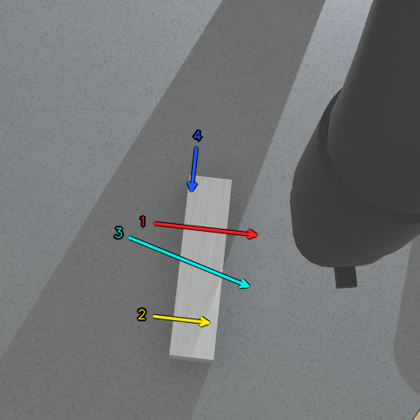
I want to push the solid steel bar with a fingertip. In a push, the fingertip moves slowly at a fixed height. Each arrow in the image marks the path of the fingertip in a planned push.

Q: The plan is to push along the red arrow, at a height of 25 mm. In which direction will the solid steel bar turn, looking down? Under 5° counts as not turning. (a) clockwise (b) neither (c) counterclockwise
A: a
